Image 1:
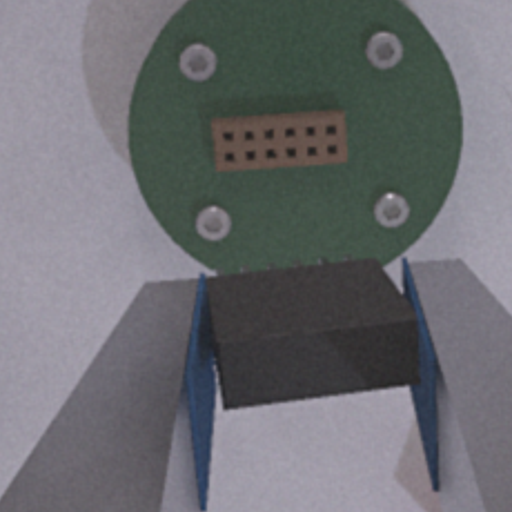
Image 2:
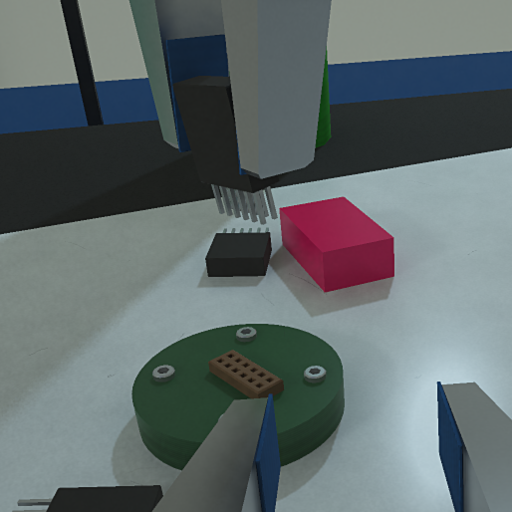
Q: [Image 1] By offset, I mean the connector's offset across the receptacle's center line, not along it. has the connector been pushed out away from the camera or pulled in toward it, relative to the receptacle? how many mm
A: pushed out away from the camera, 6.7 mm
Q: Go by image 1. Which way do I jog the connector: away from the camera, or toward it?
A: toward
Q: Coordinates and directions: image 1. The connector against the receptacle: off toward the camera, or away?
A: away
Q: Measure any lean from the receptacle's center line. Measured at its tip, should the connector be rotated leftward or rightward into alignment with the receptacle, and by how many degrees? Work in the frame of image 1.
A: Rightward, 6.5°
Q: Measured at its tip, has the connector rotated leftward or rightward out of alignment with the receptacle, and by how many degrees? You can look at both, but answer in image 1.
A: Leftward, 6.5°
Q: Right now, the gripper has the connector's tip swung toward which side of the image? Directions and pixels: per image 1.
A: Left
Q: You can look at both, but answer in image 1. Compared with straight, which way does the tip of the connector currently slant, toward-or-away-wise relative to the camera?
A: Away from the camera
